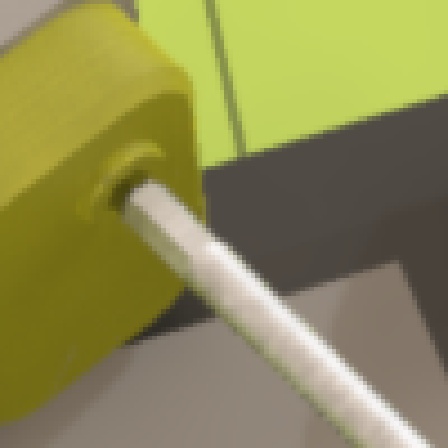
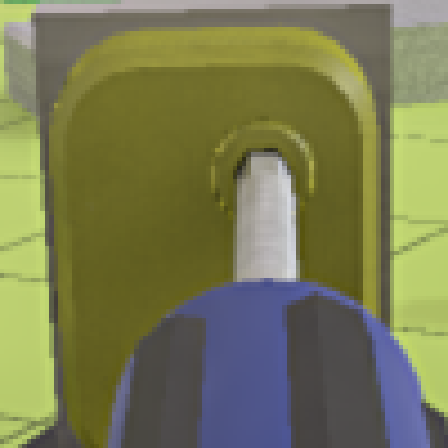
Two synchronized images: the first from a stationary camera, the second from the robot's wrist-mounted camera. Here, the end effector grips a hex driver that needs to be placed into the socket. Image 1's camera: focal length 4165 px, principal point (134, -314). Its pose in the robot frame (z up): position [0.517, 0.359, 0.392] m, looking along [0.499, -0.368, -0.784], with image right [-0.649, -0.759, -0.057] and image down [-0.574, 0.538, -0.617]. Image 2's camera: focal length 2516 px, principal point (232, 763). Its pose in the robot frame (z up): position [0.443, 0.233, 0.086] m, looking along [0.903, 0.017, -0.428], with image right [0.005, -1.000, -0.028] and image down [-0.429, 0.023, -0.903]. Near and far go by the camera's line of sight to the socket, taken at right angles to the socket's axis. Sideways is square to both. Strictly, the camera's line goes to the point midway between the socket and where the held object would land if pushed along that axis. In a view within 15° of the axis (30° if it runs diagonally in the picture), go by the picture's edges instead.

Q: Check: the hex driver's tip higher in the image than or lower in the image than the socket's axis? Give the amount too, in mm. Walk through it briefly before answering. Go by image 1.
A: Tip at (139, 199), socket at (127, 191)
Gap along the axis ≈ 1.6 mm
Pushed straight in, it lands at (128, 189)
Its miss has a component of 2.1 px toward the top of the picture
Scale that way ≈ 9.92 px/mm
Offset = 2.1 / 9.92 = 0.2 mm
Final answer: higher, 0.2 mm
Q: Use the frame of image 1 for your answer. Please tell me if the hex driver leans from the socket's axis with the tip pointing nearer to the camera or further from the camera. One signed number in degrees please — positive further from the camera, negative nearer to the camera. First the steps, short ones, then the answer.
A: Tip at (139, 199)
30 mm back along its center line: (338, 394)
If it were straight, that would be at (339, 395)
The difference has a component of 0.7 px nearer to the camera
At about 3.78 px/mm, that's 0.7 / 3.78 = 0.2 mm
Its rear end leans asin(0.2 / 30) = 0° that way
Final answer: 0
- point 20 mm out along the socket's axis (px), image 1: (258, 319)
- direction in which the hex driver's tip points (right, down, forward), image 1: [-0.65, -0.57, 0.50]
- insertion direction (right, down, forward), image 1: [-0.65, -0.57, 0.50]
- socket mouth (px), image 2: (262, 175)
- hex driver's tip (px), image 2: (264, 177)
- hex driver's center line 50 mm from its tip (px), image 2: (267, 305)
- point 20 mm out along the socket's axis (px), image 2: (263, 222)
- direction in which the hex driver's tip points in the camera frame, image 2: [0.01, -0.42, 0.91]
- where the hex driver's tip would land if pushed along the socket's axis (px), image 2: (264, 173)
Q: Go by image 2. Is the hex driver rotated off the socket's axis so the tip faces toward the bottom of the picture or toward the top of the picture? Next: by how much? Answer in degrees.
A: 0°
